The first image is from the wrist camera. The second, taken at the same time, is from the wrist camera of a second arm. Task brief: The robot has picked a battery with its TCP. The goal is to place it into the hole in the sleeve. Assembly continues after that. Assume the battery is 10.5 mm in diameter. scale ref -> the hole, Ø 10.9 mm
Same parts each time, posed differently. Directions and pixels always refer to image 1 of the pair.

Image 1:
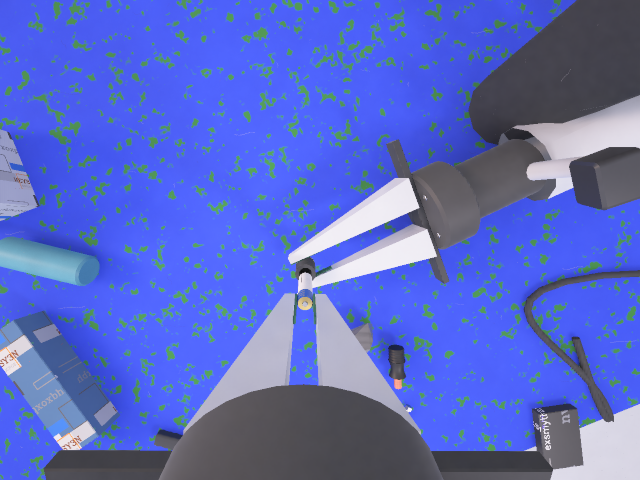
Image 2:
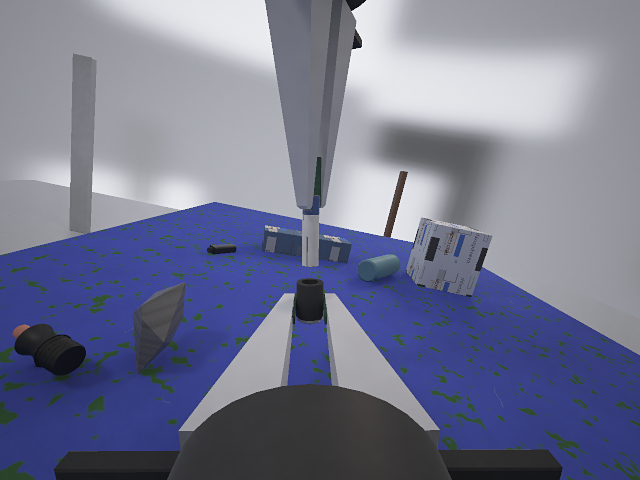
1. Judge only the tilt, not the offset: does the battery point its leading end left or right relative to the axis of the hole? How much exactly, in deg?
0 degrees
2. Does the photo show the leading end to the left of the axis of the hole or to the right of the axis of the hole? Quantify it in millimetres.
0 mm
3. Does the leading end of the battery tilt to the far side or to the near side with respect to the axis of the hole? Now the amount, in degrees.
0 degrees
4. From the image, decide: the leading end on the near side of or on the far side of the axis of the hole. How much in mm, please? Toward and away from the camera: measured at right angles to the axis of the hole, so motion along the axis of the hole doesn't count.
0 mm
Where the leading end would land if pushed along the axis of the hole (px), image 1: [305, 274]
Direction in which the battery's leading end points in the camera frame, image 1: [-0.01, -0.24, 0.97]

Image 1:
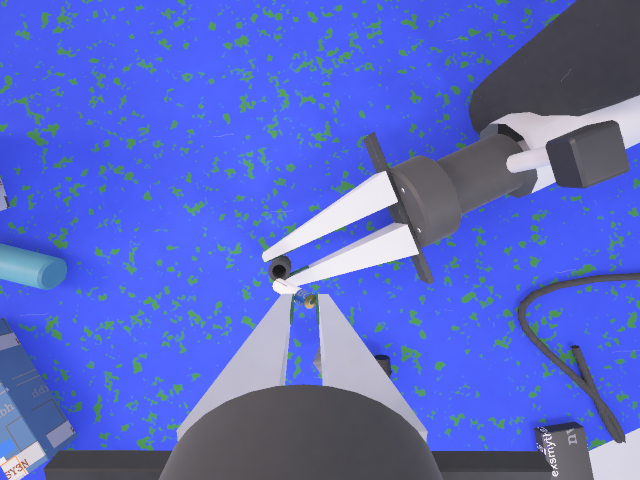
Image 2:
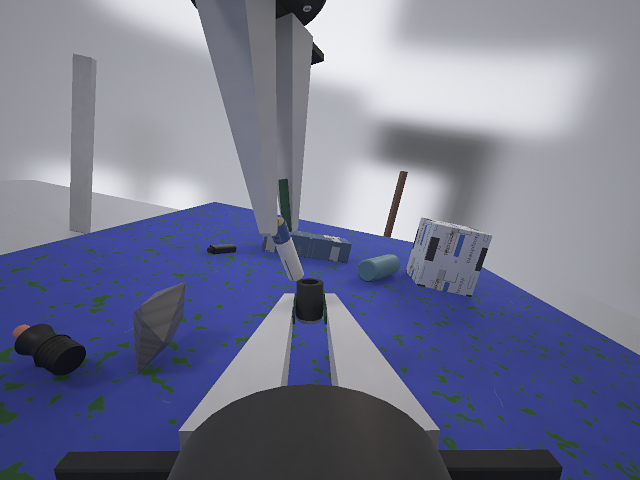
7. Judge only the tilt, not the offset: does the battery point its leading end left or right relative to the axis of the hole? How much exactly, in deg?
Left, 32 degrees
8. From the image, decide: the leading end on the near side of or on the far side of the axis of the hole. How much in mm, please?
Far side, 10 mm
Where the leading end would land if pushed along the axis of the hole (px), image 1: [278, 284]
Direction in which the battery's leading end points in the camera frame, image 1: [-0.57, -0.12, 0.81]
